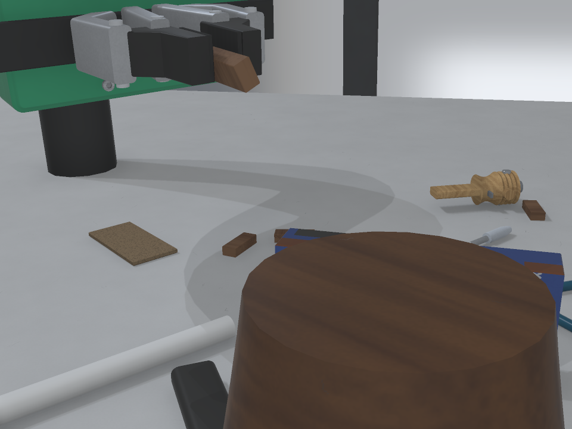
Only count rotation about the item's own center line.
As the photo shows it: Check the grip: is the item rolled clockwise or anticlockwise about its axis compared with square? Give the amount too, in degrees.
24° anticlockwise

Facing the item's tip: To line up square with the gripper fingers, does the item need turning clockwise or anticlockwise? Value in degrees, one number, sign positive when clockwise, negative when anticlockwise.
+24
